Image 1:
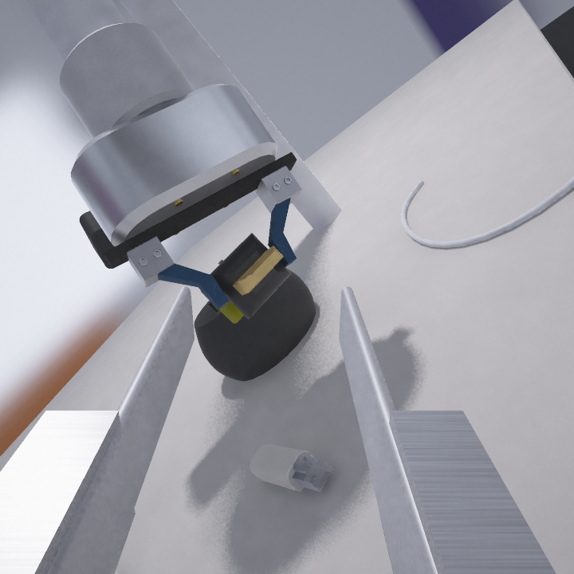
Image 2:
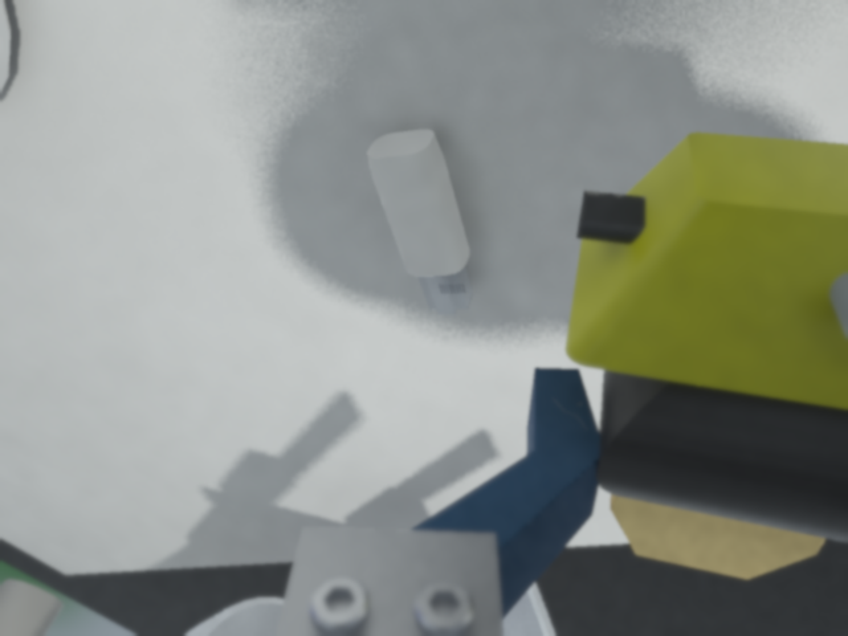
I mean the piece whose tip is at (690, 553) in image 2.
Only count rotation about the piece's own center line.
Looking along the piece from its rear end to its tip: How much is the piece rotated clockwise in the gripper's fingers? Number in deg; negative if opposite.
13.5
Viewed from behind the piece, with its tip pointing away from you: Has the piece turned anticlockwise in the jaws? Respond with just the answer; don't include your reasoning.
No
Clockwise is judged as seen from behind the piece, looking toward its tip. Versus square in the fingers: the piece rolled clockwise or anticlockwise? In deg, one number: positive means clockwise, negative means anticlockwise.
13.5
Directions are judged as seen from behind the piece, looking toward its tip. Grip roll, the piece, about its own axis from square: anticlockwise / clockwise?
Clockwise
